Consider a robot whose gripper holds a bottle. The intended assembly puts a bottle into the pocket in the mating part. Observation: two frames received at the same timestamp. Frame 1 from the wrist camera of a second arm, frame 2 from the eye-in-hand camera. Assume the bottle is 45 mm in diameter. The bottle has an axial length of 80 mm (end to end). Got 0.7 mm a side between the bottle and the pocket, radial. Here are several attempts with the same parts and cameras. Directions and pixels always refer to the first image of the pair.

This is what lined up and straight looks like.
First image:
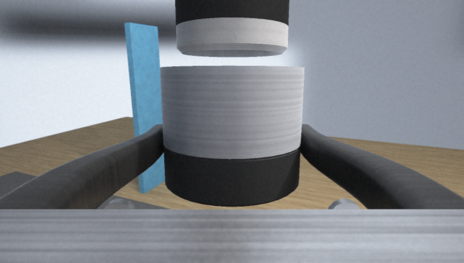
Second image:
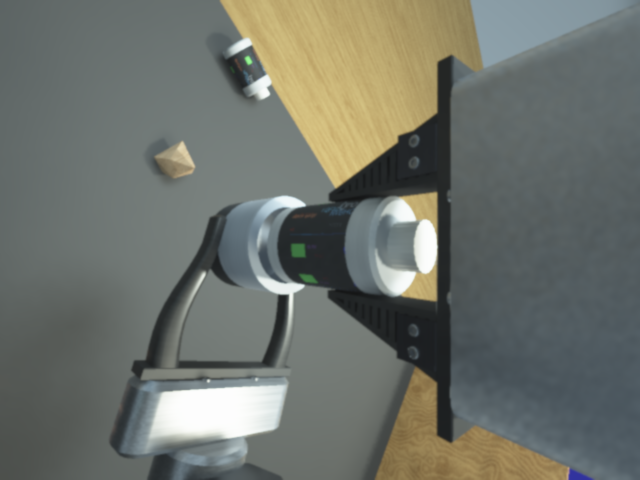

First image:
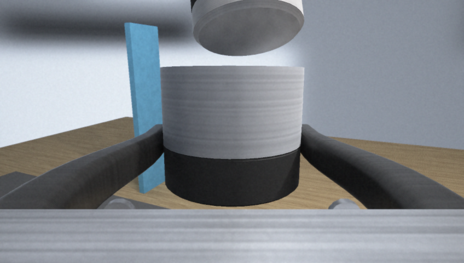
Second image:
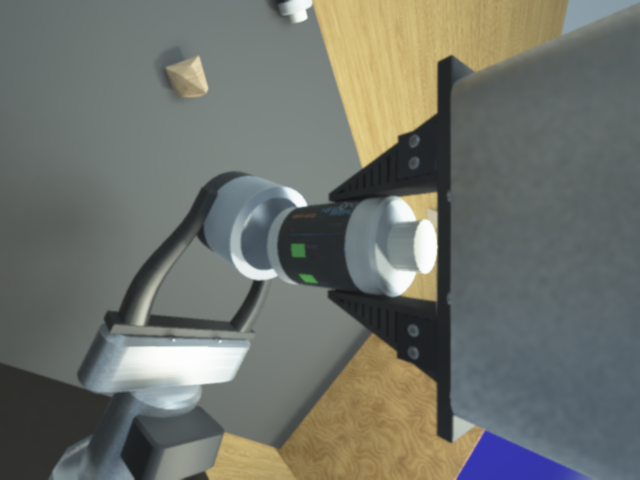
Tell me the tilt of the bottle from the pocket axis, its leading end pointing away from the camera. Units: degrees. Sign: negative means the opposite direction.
-19

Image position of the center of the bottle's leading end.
[248, 35]

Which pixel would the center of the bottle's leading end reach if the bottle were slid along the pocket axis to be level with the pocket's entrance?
[248, 68]

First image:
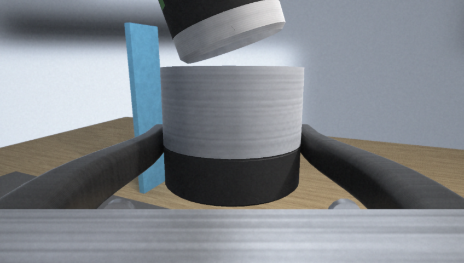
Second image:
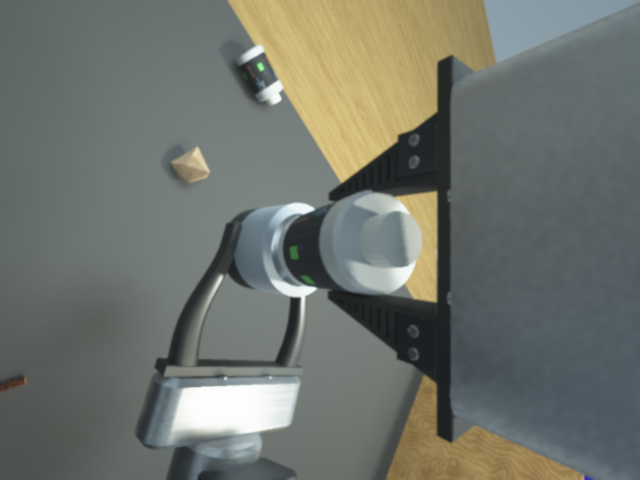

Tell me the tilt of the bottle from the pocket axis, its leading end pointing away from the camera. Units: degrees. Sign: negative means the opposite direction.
+1

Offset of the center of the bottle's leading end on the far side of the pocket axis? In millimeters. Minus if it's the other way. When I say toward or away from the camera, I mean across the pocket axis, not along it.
+0.2

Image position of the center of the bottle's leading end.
[233, 47]

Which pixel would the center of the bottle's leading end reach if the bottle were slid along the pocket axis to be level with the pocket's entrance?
[233, 68]

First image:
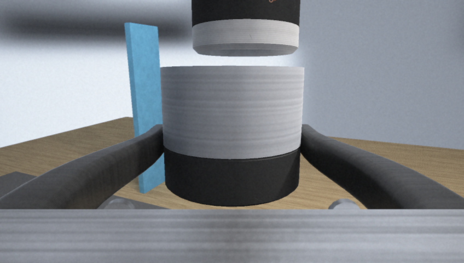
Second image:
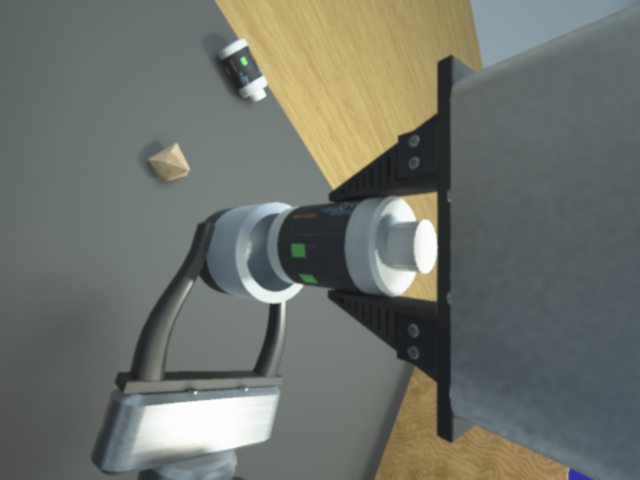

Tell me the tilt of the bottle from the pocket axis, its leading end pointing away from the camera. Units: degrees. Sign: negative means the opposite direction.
0

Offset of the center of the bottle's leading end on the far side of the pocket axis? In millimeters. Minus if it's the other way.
+6.2

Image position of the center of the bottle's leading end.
[245, 53]

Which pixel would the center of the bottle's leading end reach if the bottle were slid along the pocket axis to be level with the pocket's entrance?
[244, 68]

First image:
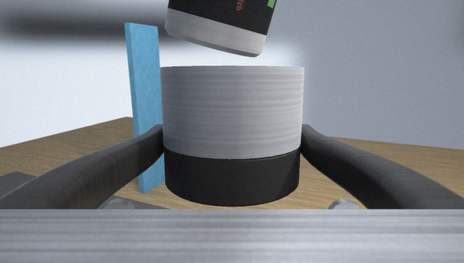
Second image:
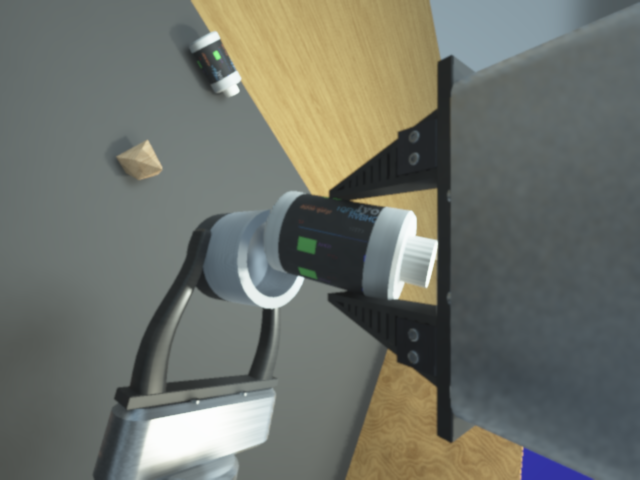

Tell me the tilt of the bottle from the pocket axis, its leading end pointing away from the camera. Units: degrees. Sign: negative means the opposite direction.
+10

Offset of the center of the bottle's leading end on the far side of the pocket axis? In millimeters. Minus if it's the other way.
+14.6

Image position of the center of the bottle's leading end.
[212, 44]

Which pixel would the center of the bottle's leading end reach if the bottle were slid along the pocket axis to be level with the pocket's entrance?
[213, 68]

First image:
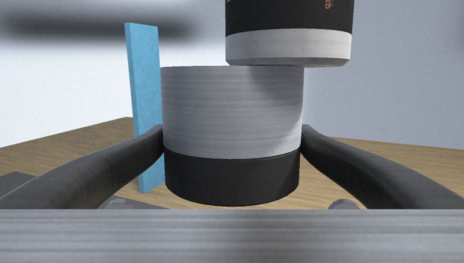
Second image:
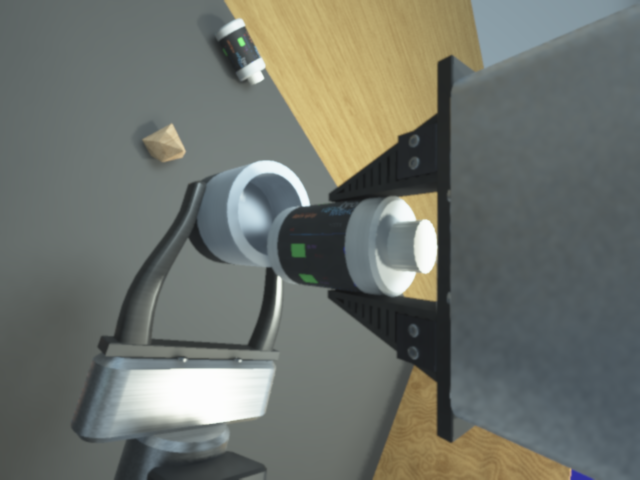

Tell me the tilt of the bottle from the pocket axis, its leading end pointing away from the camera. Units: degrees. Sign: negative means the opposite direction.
0

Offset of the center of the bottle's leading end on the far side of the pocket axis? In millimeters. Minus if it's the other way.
-10.3

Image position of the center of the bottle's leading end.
[285, 66]

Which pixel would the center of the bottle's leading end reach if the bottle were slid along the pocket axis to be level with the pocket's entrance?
[285, 67]
